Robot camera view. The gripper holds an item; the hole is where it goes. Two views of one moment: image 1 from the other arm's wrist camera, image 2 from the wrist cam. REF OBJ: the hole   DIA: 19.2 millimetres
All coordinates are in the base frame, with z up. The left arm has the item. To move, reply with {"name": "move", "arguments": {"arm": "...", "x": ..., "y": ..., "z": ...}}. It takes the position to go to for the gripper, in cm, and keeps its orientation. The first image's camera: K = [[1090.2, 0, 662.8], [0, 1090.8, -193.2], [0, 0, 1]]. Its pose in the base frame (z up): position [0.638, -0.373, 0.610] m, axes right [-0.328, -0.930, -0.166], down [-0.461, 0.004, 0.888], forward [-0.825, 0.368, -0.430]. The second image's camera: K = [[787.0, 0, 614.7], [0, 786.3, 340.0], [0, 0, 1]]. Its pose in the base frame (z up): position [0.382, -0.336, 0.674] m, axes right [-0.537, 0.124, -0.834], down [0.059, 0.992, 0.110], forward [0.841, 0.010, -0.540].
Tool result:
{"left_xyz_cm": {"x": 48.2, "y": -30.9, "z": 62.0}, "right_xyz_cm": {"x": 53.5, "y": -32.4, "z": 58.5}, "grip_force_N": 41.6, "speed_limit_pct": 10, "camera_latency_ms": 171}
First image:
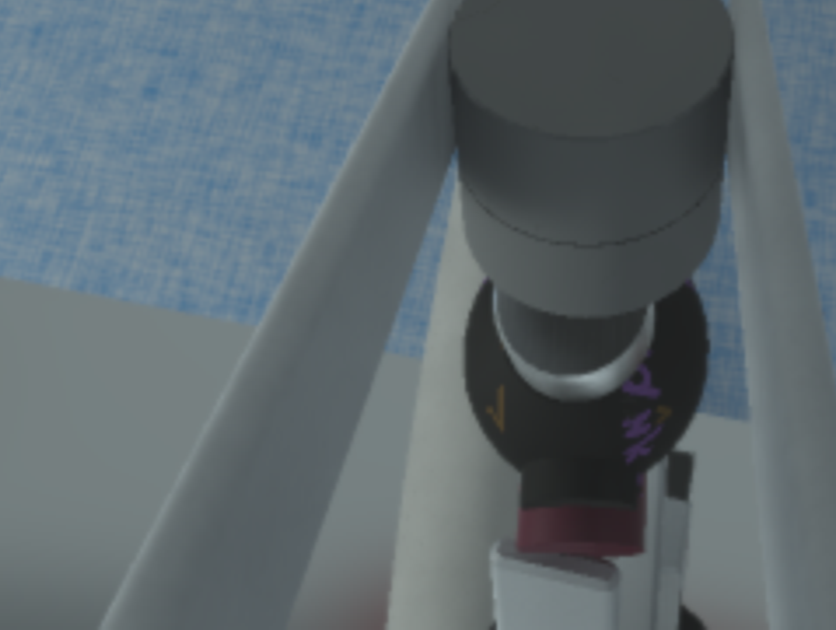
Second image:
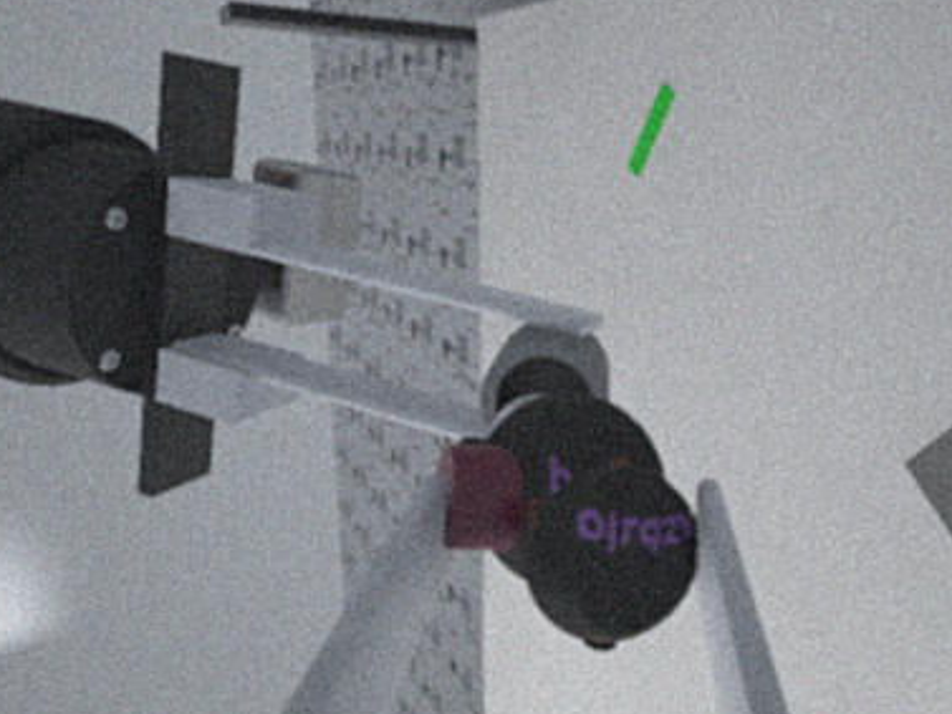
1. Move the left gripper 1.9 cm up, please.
{"name": "move", "arguments": {"arm": "left", "x": 48.2, "y": -30.9, "z": 63.9}}

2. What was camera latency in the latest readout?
171 ms

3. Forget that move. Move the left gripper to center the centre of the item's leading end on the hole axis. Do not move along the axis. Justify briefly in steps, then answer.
Now at {"x": 48.2, "y": -30.9, "z": 62.0}
Move by {"x": -0.1, "y": -0.2, "z": 0.0}
x: 48.2 - 0.1 = 48.1
y: -30.9 - 0.2 = -31.1
z: 62.0 + 0.0 = 62.0
Final answer: {"name": "move", "arguments": {"arm": "left", "x": 48.1, "y": -31.1, "z": 62.0}}
